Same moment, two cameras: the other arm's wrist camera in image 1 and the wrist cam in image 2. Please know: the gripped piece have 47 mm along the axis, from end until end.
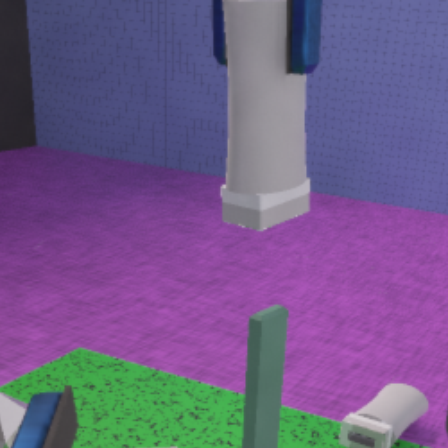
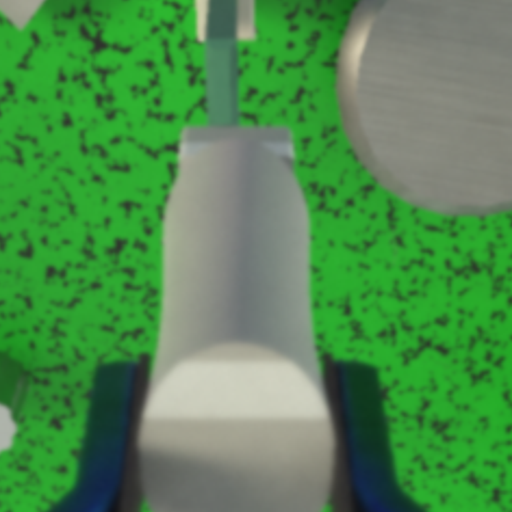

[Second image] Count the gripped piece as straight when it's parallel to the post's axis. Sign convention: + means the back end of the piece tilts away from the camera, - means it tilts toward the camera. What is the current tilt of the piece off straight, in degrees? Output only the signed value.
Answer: +4.4
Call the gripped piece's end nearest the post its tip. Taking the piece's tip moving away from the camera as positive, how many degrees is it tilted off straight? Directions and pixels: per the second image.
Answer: -4.4°
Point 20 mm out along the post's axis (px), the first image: (274, 235)
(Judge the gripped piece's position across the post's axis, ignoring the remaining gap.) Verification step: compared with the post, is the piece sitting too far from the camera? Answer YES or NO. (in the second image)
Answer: YES
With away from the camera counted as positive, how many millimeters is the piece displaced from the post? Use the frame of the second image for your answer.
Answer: 6.3 mm
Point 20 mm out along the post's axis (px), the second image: (220, 136)
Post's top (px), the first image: (269, 309)
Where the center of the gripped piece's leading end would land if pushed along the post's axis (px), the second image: (235, 134)
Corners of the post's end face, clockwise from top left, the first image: (254, 313), (276, 304), (283, 306), (261, 315)
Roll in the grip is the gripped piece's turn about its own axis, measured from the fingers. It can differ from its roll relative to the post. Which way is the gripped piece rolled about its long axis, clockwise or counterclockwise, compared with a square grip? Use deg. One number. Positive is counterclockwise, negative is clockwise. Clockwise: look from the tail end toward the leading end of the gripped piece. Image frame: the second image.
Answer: 0.0
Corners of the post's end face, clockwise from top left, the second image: (212, 49), (229, 49), (231, 124), (215, 124)
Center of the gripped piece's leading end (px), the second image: (236, 207)
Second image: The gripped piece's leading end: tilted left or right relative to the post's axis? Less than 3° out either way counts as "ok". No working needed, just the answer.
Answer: ok
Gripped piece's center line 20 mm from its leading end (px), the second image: (236, 295)
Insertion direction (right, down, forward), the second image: [0.00, -0.54, 0.84]
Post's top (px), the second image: (222, 87)
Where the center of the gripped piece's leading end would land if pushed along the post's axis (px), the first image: (260, 317)
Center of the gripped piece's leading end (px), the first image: (266, 216)
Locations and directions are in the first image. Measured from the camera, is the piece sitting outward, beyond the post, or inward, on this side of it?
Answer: Inward
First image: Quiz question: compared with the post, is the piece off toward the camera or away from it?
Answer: Toward it
